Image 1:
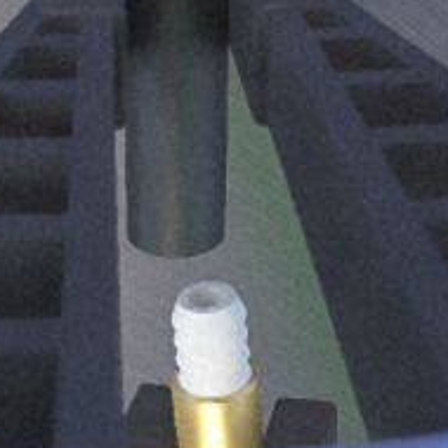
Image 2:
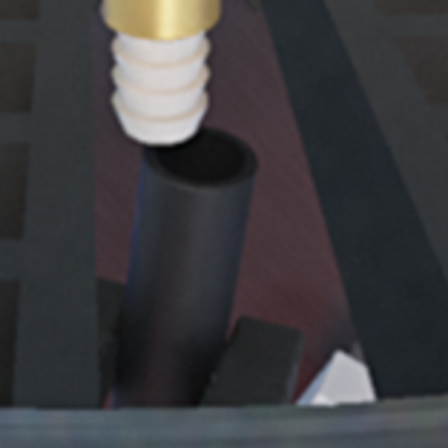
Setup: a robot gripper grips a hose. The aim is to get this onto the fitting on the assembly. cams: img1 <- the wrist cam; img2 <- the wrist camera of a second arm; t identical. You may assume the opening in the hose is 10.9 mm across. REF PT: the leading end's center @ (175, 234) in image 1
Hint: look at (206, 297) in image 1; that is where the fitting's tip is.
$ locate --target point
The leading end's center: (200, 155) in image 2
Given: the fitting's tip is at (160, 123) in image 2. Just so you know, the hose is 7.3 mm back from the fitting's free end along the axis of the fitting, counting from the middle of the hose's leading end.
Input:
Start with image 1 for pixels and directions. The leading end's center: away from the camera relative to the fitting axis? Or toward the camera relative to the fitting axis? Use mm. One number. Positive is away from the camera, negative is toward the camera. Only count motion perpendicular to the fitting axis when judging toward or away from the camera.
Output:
5.7
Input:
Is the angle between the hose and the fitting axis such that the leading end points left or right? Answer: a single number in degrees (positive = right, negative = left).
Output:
-6
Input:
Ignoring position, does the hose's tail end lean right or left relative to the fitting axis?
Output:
Right
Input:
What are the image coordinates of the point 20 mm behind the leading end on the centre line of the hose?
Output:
(176, 103)
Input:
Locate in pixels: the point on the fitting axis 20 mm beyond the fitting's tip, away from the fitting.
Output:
(194, 169)
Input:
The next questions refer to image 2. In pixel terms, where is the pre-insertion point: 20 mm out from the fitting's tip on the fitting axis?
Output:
(158, 263)
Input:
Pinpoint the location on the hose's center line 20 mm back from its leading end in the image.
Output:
(181, 284)
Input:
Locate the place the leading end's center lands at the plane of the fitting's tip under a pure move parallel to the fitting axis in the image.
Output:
(201, 103)
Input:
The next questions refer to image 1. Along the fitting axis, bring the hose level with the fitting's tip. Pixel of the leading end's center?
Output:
(180, 278)
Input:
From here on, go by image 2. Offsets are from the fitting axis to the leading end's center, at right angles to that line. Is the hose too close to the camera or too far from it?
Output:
Too far
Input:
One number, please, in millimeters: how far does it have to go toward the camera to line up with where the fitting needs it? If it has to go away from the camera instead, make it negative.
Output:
+4.7 mm
